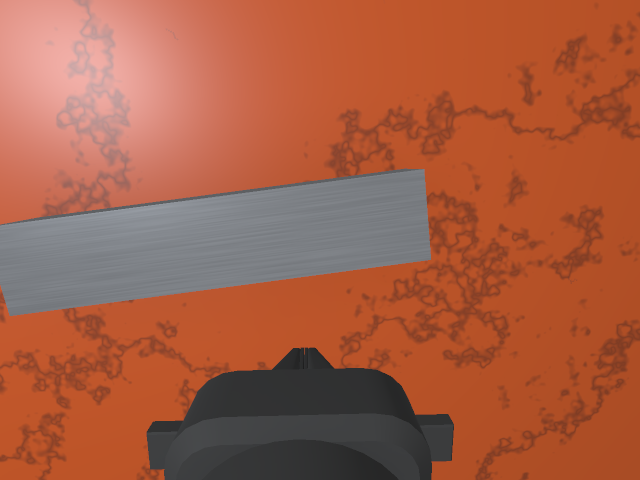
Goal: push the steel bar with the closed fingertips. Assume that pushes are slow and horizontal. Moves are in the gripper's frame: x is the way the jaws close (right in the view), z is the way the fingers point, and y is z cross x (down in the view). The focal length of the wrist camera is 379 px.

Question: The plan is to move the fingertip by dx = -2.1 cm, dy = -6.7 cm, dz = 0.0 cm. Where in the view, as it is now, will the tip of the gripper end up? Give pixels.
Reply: (249, 208)

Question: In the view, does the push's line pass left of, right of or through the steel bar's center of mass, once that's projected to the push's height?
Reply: Right of it

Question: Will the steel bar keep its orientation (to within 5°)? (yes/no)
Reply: no

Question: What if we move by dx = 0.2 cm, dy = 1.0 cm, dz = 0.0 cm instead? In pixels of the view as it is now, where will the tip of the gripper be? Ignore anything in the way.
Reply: (308, 379)

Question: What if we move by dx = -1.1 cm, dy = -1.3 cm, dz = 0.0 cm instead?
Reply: (277, 332)

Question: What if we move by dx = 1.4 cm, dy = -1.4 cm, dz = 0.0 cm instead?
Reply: (335, 327)

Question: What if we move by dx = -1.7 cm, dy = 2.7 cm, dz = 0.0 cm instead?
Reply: (268, 413)

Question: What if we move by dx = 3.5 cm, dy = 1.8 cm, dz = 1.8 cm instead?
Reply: (375, 372)
